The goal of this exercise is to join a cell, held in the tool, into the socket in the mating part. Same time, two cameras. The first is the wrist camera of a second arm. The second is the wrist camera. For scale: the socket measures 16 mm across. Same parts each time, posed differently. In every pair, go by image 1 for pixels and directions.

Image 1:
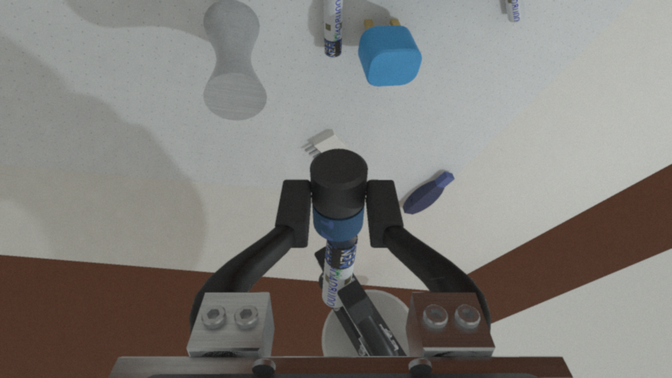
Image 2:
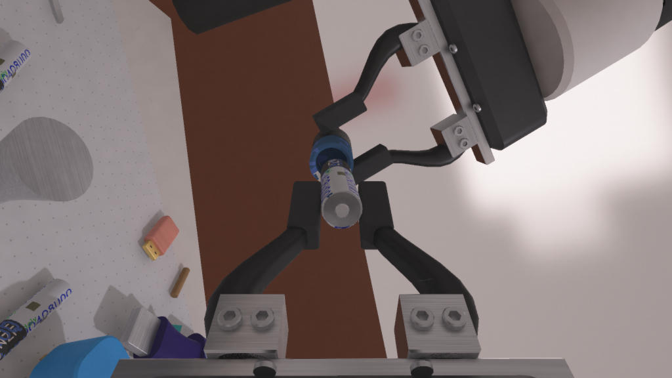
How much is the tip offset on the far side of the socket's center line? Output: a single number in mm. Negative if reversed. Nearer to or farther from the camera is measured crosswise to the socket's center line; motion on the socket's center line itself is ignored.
-1.2

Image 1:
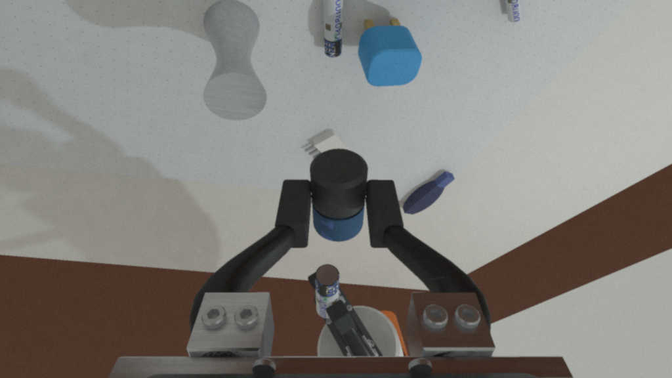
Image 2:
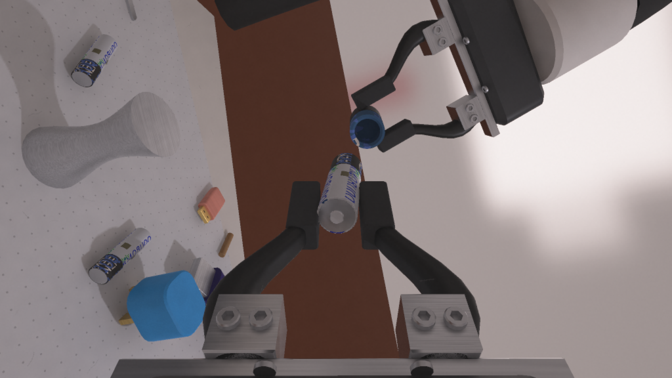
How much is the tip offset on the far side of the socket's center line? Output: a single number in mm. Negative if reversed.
11.1

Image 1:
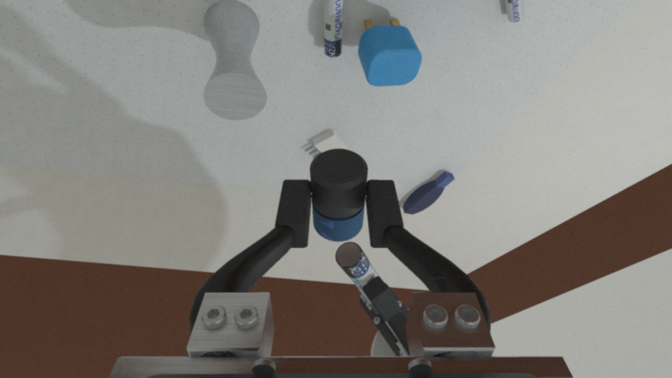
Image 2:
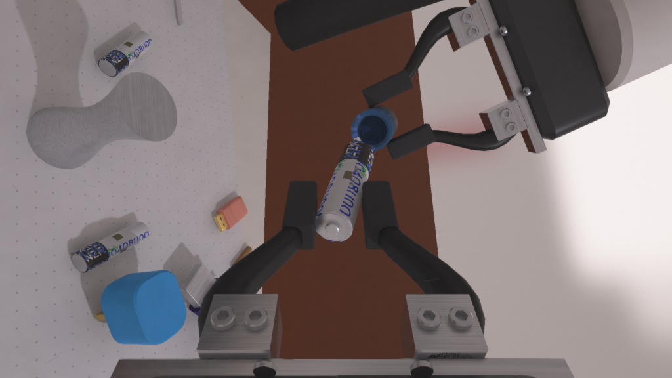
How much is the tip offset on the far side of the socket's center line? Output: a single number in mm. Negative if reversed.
3.6

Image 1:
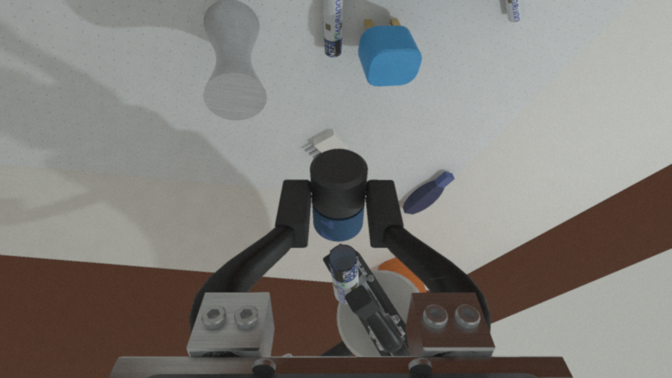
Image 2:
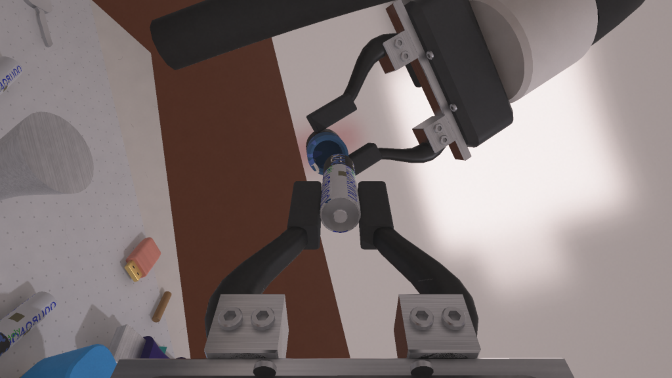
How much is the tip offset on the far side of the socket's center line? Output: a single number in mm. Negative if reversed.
-2.0
